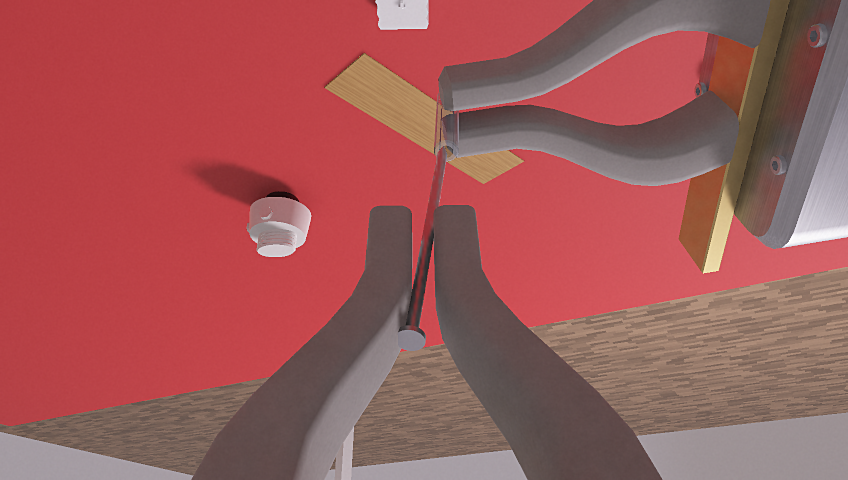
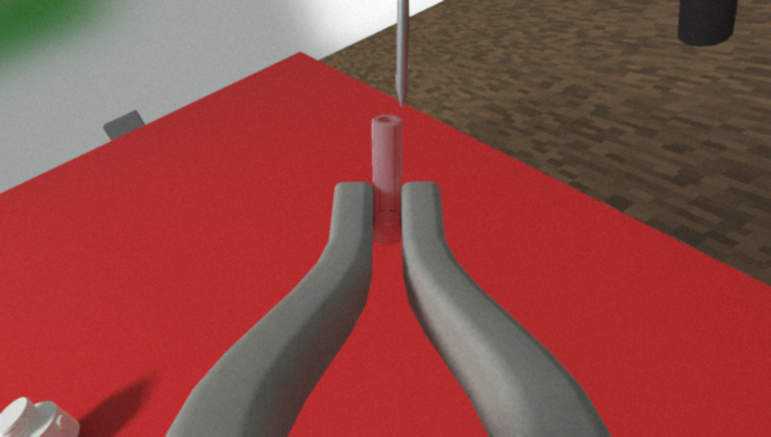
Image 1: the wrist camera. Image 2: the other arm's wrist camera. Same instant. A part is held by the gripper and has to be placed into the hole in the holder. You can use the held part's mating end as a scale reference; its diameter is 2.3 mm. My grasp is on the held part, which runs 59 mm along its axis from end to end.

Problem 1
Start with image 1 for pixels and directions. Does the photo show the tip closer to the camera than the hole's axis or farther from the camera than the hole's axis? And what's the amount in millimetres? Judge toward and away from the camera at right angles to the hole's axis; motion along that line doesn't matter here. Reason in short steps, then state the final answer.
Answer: Image 1: tip at (443,146), hole at (446,151)
Image 2: tip at (401,107), hole at (386,119)
Let g be the gap along the axis, d the offset away from image 1's camera, and s the offset to the right in image 1
s ≈ -0.6 mm
In image 1 it looks -1.2 mm out along the axis: 0.53 g + 0.85 d = -1.2
In image 2 it looks 2.3 mm out along the axis: 0.94 g + 0.04 d - 0.35 s = 2.3
Solving: g = 2.3 mm, d = -2.9 mm
So: Closer, 2.9 mm
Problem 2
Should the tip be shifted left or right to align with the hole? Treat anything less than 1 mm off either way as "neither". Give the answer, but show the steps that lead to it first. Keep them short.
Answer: Tip at (443,146), hole at (446,151)
Gap along the axis ≈ 2.3 mm
Pushed straight in, it lands at (443,141)
Its miss has a component of 2.7 px left
Scale that way ≈ 4.26 px/mm
Offset = 2.7 / 4.26 = 0.6 mm
So: neither
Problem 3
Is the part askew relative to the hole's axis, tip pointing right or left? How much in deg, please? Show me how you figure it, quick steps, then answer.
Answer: Tip at (443,146)
50 mm back along its center line: (417,299)
If it were straight, that would be at (437,300)
The difference has a component of 20.7 px left
At about 5.85 px/mm, that's 20.7 / 5.85 = 3.5 mm
Its tail end leans asin(3.5 / 50) = 4° that way, so its tip points right
So: Right, 4°
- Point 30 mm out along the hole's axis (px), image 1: (443,231)
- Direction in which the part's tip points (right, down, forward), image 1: [0.11, -0.64, 0.76]
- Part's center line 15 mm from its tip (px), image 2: (402,25)
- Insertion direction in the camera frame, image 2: [0.00, 0.86, 0.50]
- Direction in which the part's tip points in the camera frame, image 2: [0.00, 0.90, 0.44]
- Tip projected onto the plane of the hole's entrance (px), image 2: (401,118)
